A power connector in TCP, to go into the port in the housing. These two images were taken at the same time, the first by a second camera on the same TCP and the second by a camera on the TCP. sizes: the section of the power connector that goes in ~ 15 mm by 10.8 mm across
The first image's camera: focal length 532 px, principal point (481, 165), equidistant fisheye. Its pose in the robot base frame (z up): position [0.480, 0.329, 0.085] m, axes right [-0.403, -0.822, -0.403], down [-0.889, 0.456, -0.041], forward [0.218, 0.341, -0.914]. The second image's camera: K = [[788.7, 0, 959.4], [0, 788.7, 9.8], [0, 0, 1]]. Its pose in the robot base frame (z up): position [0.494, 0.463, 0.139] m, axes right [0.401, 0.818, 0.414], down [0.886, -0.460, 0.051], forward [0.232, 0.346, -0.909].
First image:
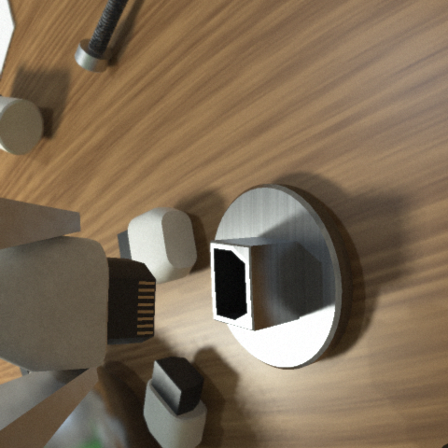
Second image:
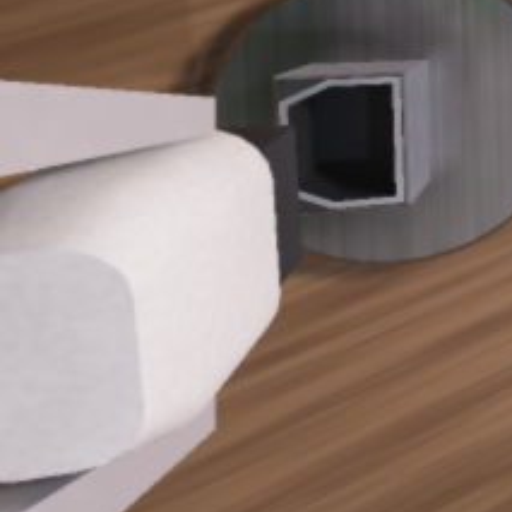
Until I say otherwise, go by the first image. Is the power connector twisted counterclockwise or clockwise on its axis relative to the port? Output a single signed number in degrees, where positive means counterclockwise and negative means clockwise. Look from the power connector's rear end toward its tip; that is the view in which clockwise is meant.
-1

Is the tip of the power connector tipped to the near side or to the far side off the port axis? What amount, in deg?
far side, 3°

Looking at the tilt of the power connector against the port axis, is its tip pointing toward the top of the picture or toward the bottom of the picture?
down

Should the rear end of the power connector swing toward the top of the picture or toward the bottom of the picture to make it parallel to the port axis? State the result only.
down

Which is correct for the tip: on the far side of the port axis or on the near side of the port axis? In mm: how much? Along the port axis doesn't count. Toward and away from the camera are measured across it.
near side, 2.9 mm
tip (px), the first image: (140, 302)
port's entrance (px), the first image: (229, 285)
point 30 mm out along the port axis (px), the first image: (112, 302)
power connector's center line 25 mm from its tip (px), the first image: (20, 300)
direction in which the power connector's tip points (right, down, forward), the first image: [0.37, 0.16, 0.91]
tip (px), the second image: (234, 196)
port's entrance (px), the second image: (343, 143)
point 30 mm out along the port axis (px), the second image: (253, 204)
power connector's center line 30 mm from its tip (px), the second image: (37, 363)
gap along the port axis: 25.3 mm
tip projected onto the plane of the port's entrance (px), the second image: (315, 145)
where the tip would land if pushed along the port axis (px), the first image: (238, 286)

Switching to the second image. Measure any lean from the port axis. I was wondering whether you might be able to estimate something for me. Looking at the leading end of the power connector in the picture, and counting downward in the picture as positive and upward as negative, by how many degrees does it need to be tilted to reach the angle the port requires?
+7°
